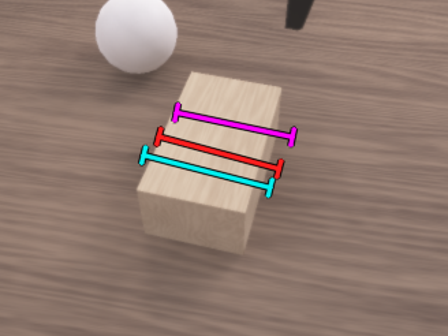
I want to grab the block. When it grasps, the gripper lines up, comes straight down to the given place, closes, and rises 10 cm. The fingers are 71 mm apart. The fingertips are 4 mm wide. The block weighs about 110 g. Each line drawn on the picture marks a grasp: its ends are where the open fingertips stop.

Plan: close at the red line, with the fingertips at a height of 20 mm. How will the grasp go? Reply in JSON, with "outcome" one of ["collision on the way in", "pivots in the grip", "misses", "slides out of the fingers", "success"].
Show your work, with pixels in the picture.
Open fingertips: [158, 136] and [279, 168]
Way in: clear.
The fingers overlap it by 17 mm from their tips.
Width at the pads: 53 mm
Once gripped, the pads press on it about 5° from head-on.
Weight: about 110 g
Center of mass: [215, 157], 3 mm horizontally from the middle of where it's gripped
The pads can hold that.
Answer: {"outcome": "success"}
